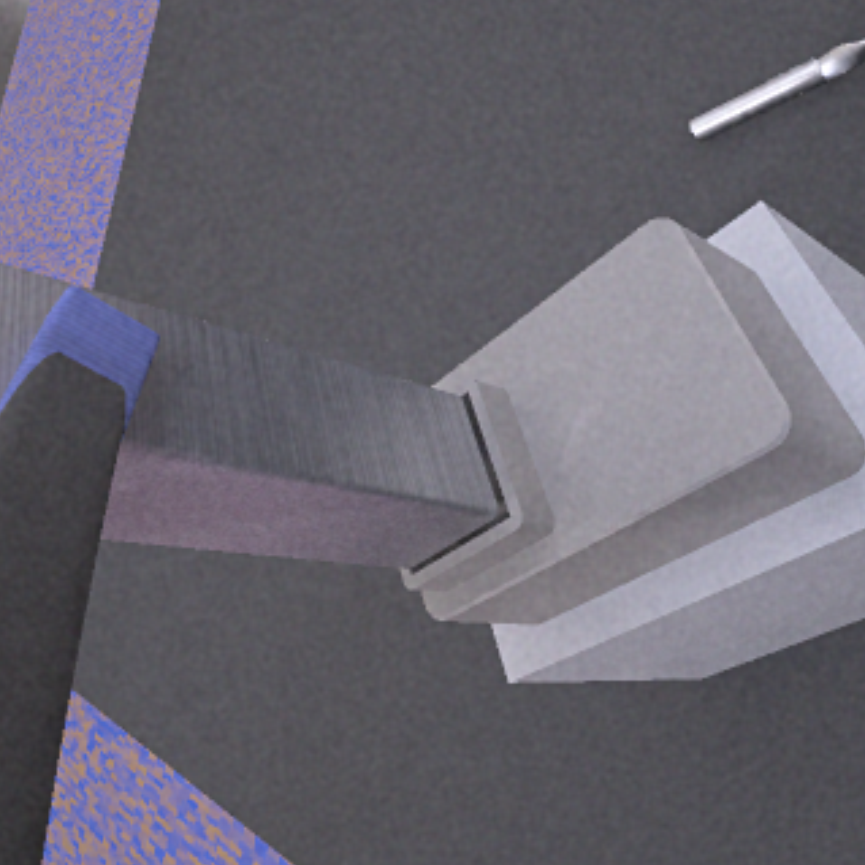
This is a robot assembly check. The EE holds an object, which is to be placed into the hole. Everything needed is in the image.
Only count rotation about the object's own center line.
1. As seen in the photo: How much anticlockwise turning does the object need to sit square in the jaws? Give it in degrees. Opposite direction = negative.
0
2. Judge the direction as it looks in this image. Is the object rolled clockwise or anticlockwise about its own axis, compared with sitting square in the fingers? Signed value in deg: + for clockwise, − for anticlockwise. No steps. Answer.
0
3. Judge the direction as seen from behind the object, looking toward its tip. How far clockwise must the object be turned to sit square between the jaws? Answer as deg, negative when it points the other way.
0
